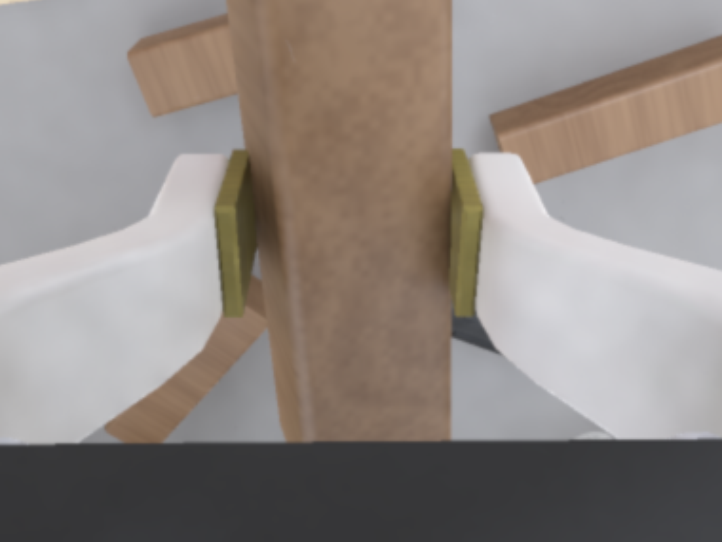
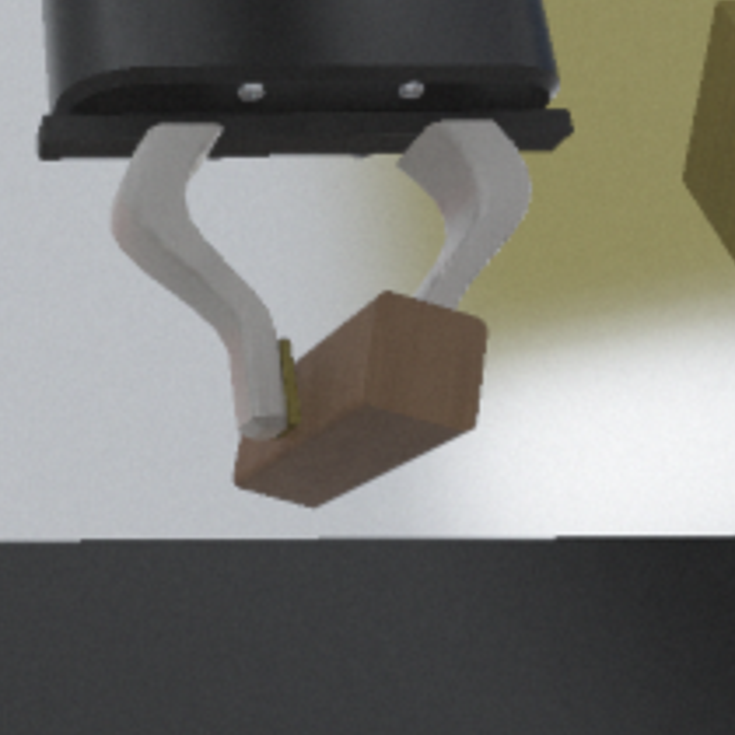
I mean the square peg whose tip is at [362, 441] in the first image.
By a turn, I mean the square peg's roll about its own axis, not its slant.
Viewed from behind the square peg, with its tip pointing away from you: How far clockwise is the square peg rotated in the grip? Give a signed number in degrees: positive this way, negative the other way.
-17.7
